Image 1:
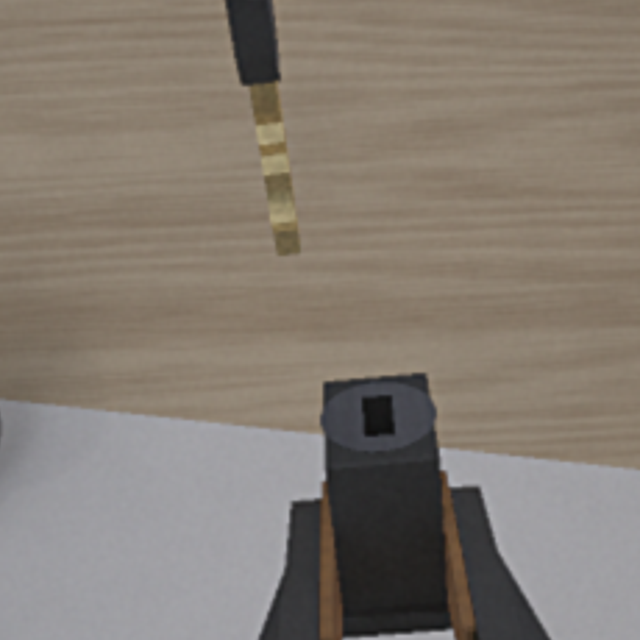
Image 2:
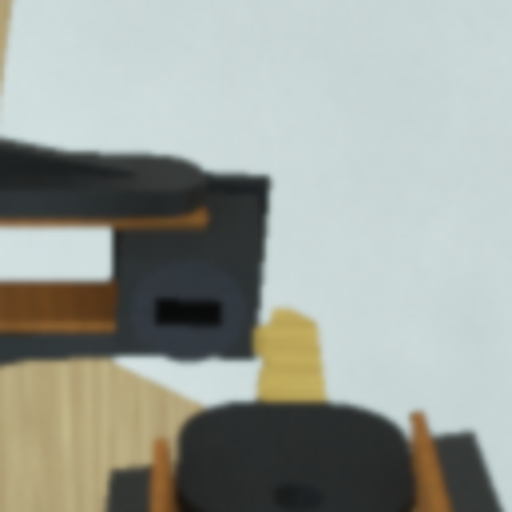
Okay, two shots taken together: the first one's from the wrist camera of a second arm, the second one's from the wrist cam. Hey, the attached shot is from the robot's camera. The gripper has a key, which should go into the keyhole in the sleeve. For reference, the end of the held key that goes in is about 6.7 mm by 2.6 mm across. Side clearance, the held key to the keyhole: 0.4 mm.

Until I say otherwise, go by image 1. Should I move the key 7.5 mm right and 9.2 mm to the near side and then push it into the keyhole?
Not yet. Roll the key 2 deg clockwise, as seen from its tail end. Then make that move, and guide it straight in.
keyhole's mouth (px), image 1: (378, 415)
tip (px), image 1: (289, 250)
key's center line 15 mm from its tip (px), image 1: (268, 116)
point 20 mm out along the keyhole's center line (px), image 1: (363, 250)
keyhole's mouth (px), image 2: (188, 312)
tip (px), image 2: (281, 319)
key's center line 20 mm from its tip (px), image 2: (289, 420)
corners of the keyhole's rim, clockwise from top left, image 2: (155, 297), (222, 300), (221, 327), (153, 324)
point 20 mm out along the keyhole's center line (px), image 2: (187, 403)
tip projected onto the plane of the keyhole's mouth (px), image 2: (274, 251)
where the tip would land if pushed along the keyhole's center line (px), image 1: (305, 376)
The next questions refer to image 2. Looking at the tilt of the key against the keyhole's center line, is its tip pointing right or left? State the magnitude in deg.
1 deg right
